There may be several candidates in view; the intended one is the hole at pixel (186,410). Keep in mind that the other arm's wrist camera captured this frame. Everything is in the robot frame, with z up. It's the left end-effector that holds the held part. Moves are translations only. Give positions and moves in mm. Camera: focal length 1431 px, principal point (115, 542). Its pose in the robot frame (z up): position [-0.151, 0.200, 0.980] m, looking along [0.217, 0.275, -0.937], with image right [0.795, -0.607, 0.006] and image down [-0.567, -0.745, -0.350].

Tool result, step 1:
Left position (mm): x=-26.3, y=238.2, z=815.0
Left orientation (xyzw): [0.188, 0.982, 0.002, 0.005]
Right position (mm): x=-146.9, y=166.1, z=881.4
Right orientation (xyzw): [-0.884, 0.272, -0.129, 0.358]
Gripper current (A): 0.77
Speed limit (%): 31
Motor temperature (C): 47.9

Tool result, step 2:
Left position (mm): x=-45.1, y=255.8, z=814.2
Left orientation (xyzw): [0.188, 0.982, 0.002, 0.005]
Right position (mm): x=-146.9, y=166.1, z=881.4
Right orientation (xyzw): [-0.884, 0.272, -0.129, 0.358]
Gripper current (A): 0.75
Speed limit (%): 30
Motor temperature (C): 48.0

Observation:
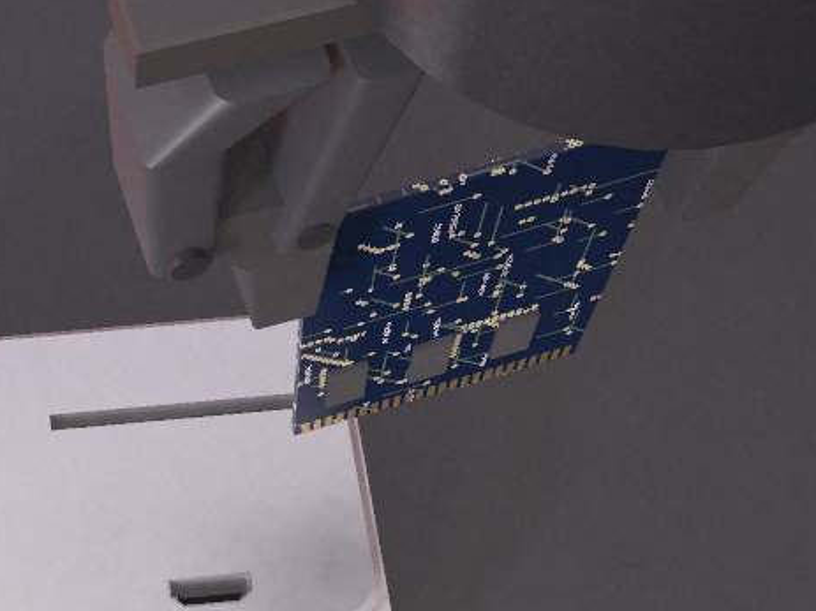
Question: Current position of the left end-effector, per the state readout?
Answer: x=-45.1, y=255.8, z=814.2

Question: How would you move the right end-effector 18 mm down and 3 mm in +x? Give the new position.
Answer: x=-143.9, y=166.1, z=863.4

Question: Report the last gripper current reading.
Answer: 0.75 A
